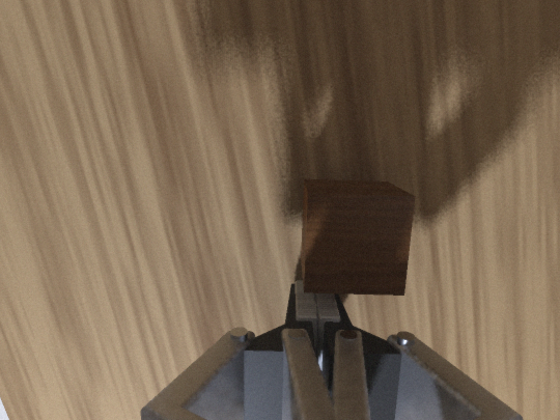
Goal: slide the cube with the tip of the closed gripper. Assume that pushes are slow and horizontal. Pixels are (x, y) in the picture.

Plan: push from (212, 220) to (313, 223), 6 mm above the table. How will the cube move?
It slides along with almost no turn.
